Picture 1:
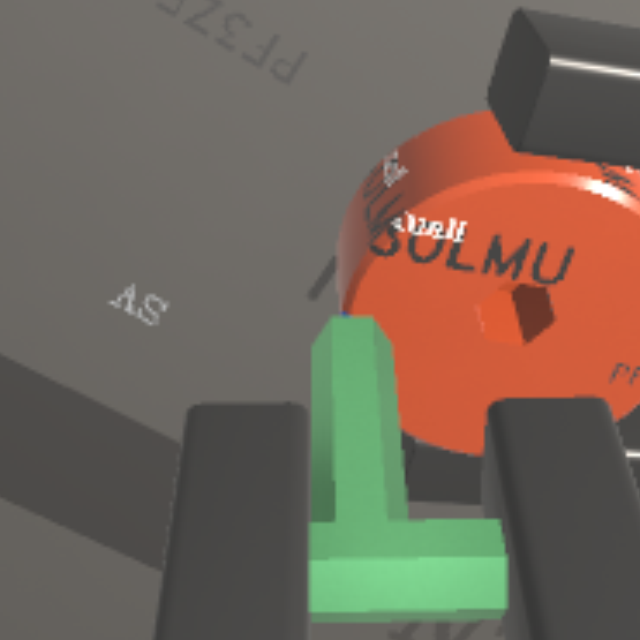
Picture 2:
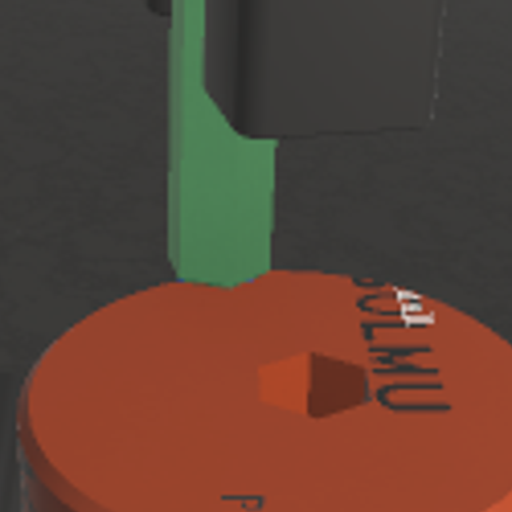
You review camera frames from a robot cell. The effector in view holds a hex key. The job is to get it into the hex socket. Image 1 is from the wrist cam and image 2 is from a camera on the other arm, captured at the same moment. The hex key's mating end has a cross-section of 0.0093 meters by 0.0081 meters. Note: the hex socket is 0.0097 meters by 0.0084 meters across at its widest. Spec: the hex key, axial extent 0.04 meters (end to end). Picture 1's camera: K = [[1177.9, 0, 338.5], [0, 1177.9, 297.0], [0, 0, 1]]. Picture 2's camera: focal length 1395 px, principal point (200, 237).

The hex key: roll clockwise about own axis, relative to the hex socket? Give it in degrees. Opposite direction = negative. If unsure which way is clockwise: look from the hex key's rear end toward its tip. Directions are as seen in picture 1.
-13
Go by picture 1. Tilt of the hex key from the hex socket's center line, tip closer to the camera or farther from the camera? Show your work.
If it were straight, the hex key would be seen about 37° from end-on
It's seen about 36° from end-on
Its rear end leans 37 - 36 = 1° closer to the camera, so its tip points farther from the camera
Answer: Farther
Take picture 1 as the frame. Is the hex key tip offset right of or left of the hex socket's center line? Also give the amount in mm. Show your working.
Tip at (351, 342), hex socket at (516, 314)
Gap along the axis ≈ 0.7 mm
Pushed straight in, it lands at (351, 338)
Its miss has a component of 166.3 px left
Scale that way ≈ 8.67 px/mm
Offset = 166.3 / 8.67 = 19.2 mm
Answer: Left, 19.2 mm
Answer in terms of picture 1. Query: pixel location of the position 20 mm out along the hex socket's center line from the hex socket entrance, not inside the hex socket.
(546, 429)
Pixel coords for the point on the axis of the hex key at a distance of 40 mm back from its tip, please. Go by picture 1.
(363, 608)
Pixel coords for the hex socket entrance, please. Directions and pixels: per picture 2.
(314, 383)
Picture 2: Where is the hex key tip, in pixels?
(217, 268)
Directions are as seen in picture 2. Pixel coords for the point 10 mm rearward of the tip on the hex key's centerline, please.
(221, 163)
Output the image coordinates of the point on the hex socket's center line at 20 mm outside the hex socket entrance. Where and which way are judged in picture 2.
(324, 142)
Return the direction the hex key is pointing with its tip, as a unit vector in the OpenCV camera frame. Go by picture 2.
[-0.02, 0.91, 0.42]
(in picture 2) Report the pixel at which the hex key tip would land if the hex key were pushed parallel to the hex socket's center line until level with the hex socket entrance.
(217, 276)
